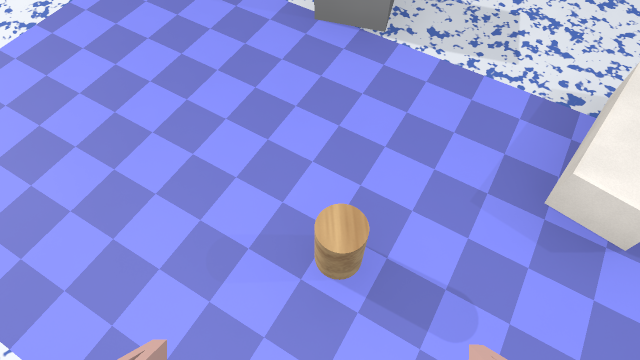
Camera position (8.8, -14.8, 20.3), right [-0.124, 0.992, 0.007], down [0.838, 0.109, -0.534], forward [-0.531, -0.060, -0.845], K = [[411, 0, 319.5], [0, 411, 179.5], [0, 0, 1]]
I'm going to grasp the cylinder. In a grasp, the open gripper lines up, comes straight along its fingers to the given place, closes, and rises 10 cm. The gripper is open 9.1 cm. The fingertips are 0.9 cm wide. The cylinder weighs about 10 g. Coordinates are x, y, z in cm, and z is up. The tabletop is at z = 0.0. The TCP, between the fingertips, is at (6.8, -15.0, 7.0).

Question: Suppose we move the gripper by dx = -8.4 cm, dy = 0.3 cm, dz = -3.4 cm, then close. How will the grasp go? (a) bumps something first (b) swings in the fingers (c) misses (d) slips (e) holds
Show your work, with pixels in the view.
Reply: Open fingertips: (250, 180) and (440, 183)
Their height above the table: 3.6 cm
Way in: clear.
Between the pads: nothing. They close 0.5 cm to the side of it.
Answer: c
